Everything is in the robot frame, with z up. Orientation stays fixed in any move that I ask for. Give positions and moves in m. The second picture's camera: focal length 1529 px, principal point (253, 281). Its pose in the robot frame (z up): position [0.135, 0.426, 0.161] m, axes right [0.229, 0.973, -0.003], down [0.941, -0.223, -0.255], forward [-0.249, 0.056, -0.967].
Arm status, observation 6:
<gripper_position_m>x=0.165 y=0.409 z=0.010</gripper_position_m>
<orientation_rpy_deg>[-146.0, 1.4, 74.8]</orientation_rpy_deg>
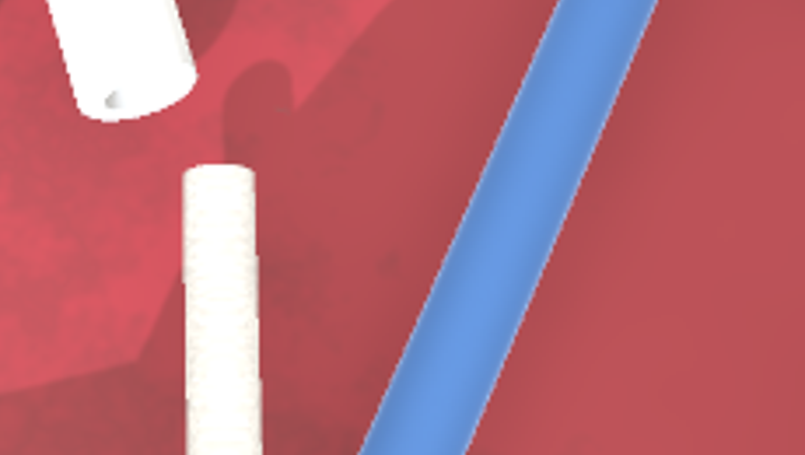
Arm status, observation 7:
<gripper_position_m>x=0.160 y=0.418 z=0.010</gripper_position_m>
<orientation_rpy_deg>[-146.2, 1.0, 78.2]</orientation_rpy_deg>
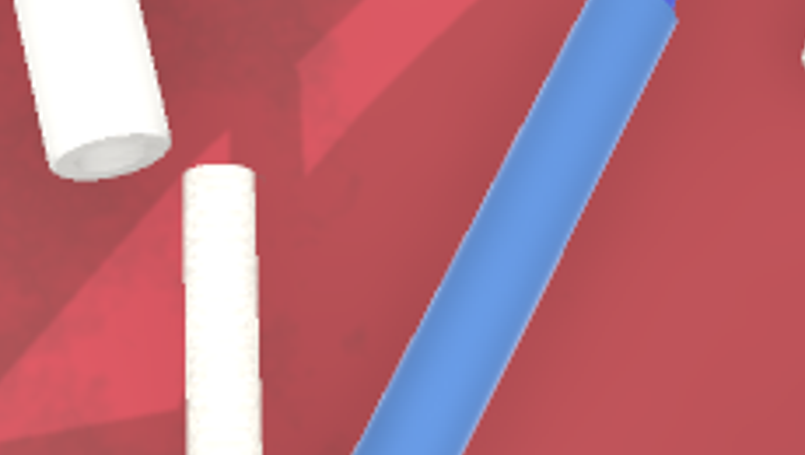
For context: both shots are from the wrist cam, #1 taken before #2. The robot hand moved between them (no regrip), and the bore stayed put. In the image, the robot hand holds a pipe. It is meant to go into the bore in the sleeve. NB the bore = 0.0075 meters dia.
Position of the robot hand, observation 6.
x=0.165 y=0.409 z=0.010

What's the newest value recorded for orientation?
[-146.2, 1.0, 78.2]
